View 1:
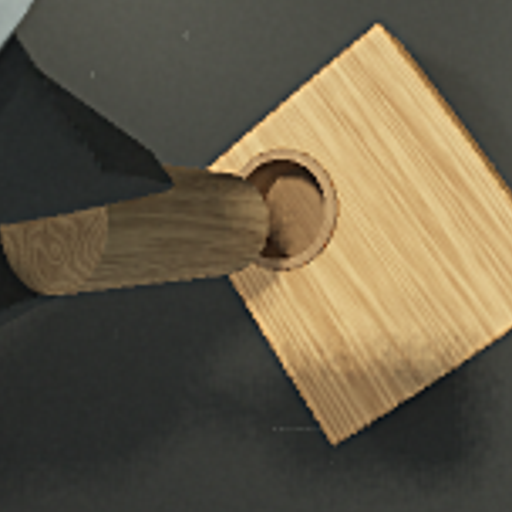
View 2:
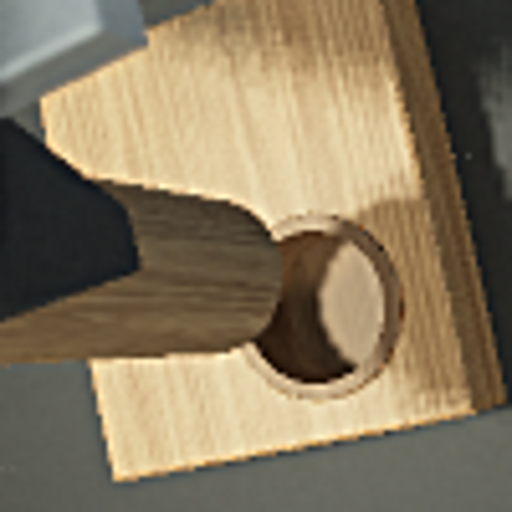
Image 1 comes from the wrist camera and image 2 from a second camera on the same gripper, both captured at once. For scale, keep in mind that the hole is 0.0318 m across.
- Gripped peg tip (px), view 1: (222, 223)
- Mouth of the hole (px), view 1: (278, 209)
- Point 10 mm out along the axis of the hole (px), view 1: (264, 207)
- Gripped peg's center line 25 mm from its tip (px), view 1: (172, 223)
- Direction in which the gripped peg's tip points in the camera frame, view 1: [0.39, -0.05, 0.92]
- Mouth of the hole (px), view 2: (312, 307)
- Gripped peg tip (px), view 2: (213, 276)
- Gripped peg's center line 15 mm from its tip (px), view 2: (166, 273)
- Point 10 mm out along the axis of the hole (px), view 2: (290, 309)
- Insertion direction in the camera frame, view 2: [0.43, -0.07, 0.90]
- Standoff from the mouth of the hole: 40.2 mm
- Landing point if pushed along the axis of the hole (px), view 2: (311, 274)
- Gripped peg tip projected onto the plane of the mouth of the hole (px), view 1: (286, 228)
